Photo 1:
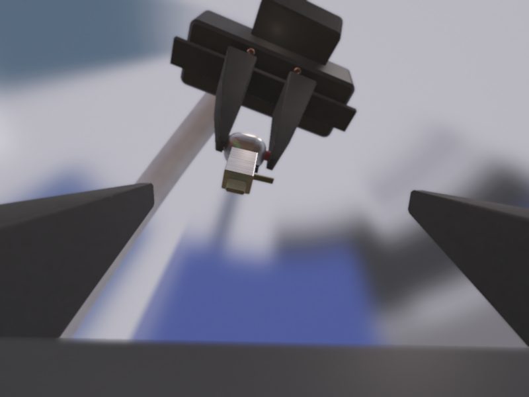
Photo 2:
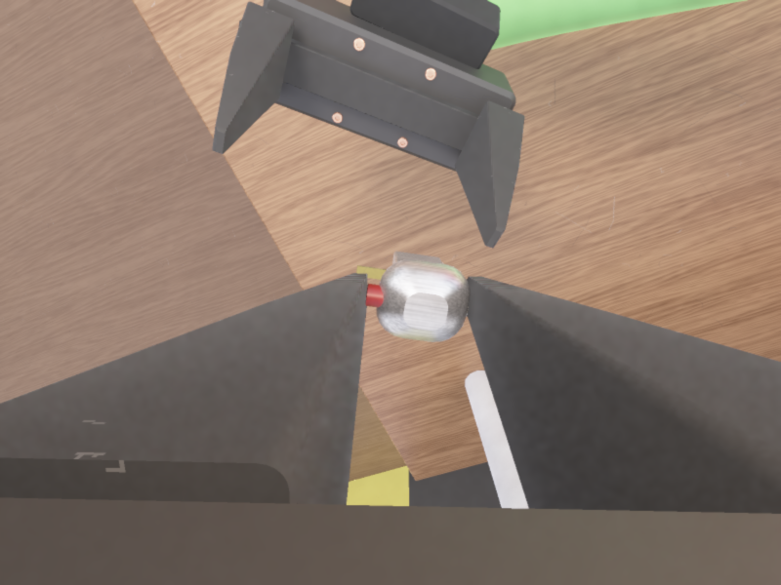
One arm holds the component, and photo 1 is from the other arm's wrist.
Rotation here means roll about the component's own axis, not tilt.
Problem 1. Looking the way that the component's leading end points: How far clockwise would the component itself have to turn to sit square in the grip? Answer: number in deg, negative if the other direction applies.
-7
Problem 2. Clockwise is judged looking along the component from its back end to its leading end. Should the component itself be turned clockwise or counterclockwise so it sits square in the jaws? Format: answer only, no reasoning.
Counterclockwise
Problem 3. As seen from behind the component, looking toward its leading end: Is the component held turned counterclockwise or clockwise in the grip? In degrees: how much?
7 degrees clockwise
